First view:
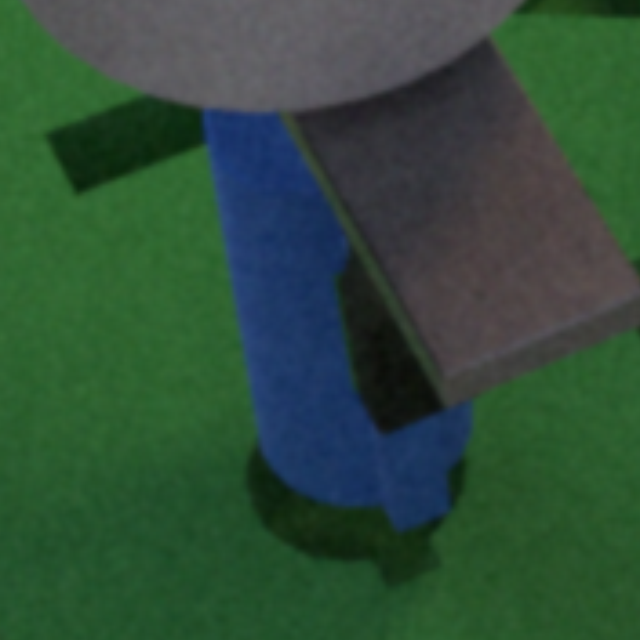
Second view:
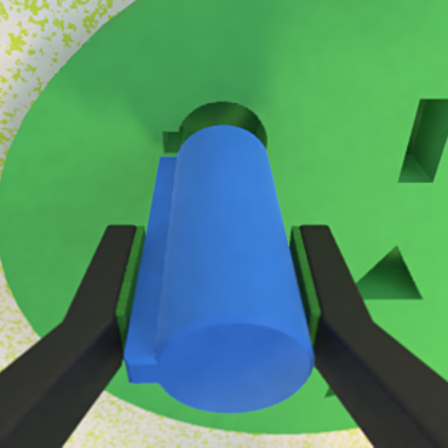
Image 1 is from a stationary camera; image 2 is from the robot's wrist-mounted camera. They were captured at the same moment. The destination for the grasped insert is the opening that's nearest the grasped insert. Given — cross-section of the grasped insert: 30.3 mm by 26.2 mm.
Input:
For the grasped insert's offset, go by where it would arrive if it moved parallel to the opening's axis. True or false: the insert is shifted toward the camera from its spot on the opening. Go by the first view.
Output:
False
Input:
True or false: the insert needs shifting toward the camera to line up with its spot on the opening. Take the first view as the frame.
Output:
True
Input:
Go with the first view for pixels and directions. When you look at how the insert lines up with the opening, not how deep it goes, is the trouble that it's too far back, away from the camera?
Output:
Yes
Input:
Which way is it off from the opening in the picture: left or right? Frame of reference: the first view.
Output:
Right
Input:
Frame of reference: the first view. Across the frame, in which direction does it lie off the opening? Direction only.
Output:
right
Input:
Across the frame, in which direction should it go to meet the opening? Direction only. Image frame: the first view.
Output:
left
